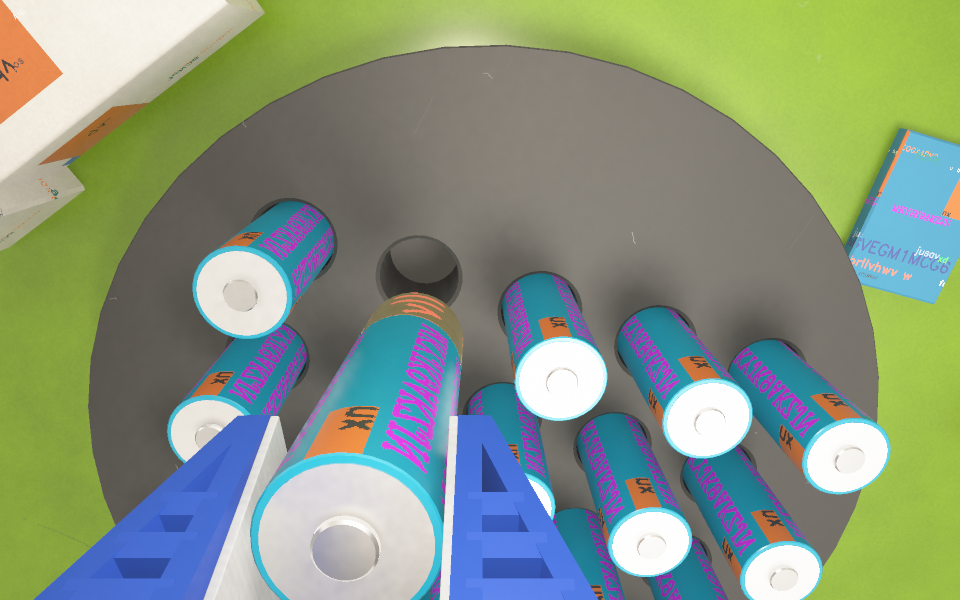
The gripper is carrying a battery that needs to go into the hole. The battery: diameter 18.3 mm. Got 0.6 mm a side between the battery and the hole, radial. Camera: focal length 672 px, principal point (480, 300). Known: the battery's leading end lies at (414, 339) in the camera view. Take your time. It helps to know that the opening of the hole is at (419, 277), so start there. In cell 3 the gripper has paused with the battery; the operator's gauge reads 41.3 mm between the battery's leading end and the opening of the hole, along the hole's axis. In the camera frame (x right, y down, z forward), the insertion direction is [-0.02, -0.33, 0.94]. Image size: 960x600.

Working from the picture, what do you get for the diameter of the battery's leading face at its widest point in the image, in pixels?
98
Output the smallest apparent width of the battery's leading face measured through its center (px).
92
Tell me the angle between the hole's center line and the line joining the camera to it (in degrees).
18
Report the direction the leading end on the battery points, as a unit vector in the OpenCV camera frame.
[0.00, -0.24, 0.97]
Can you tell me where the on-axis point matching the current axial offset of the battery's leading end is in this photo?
(405, 342)
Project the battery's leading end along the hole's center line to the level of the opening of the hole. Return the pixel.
(426, 275)
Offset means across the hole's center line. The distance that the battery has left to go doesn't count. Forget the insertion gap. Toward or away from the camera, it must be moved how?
Away from the camera
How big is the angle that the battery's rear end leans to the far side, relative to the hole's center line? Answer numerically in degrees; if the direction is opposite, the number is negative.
-5
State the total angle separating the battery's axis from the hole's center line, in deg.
6
